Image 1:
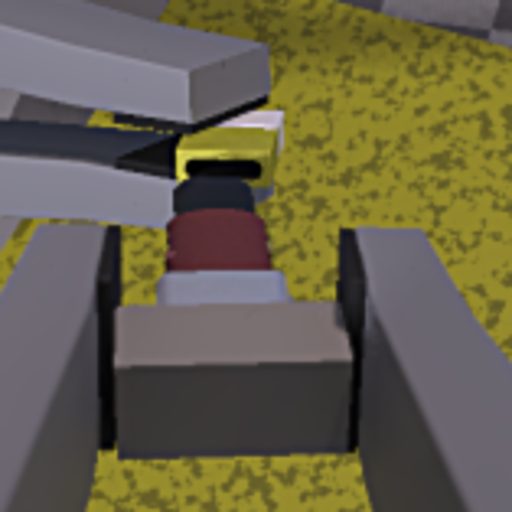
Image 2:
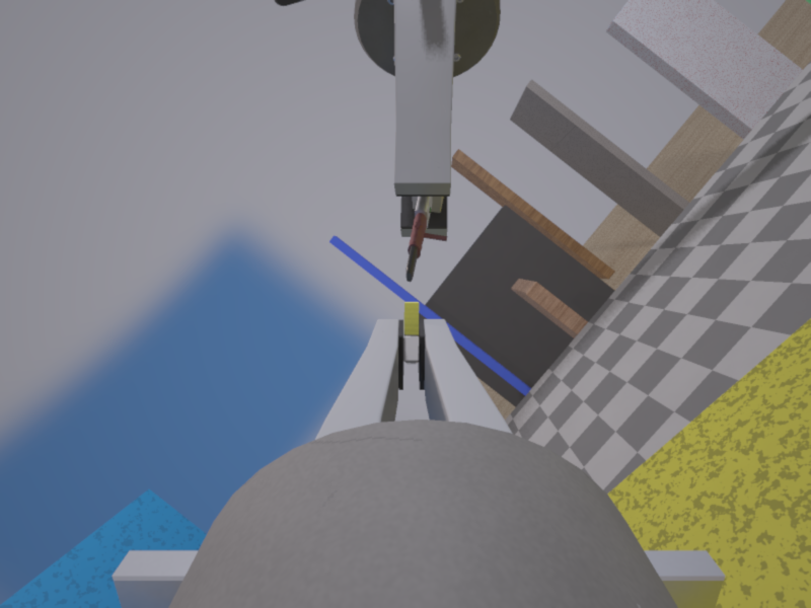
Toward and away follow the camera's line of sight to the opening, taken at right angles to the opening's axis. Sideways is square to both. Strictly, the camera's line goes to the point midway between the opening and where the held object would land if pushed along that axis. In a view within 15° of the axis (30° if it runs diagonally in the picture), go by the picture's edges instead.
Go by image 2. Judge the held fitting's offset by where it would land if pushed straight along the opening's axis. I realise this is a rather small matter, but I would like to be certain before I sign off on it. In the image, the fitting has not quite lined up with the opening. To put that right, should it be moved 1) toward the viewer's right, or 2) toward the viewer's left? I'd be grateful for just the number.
1
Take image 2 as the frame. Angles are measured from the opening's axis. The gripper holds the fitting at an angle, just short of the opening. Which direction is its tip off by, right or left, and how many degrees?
Left, 10.4 degrees
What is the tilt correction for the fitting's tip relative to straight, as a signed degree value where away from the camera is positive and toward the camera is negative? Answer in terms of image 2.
+9.7°
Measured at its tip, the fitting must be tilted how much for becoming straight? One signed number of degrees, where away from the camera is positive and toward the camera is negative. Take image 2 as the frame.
+9.7°
